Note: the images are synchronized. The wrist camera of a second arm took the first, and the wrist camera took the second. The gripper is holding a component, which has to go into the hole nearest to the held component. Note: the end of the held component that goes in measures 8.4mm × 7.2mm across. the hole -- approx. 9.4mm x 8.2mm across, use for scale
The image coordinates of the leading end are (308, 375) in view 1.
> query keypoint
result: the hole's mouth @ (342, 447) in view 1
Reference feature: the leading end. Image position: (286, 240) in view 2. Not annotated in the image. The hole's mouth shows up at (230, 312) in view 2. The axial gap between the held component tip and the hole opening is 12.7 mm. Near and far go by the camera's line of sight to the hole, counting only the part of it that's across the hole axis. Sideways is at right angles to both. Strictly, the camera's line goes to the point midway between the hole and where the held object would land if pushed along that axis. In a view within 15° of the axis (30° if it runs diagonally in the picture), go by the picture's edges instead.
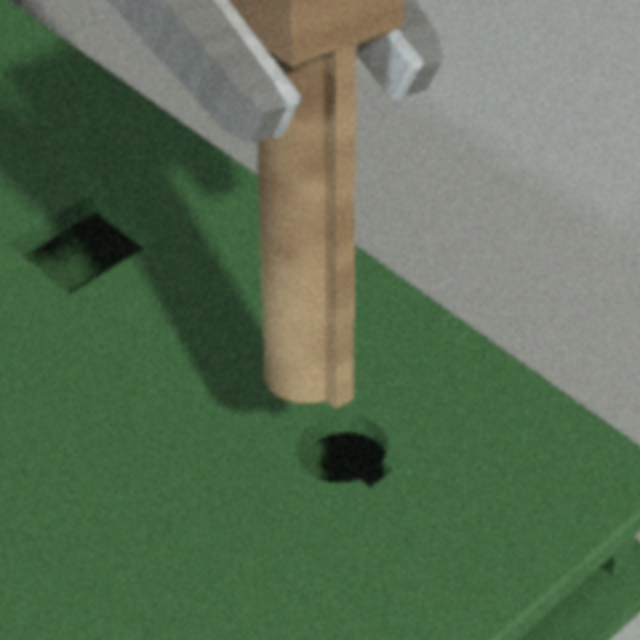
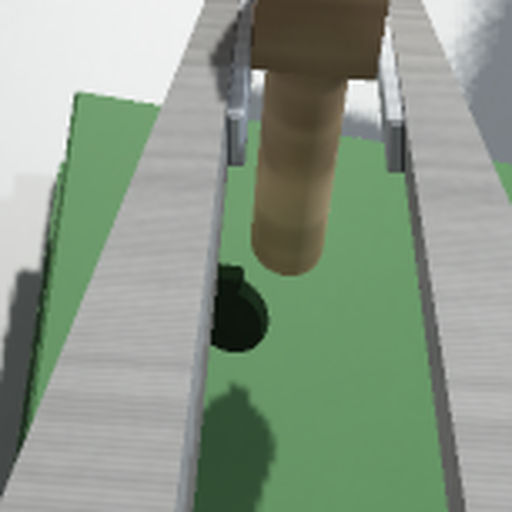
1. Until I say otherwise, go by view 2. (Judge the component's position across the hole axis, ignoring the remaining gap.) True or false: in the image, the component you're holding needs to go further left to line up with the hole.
True
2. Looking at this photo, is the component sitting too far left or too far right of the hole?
It's sitting too far right.
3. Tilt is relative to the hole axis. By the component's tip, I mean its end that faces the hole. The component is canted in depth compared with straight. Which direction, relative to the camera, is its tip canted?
Away from the camera
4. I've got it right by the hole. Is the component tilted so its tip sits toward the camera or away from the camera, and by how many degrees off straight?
Tip away from the camera, 7°
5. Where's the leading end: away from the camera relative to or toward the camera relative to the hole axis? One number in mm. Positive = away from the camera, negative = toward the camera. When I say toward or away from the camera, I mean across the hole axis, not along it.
1.6
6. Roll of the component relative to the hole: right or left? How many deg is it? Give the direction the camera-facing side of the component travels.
left, 2°
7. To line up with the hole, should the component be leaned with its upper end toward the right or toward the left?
Its upper end should be leaned toward the right.
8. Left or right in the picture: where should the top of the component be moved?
Right
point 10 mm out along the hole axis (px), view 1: (333, 374)
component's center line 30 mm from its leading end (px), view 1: (304, 54)
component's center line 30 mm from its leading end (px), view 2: (310, 47)
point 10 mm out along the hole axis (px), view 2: (250, 256)
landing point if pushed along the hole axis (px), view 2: (258, 312)
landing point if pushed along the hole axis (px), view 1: (321, 470)
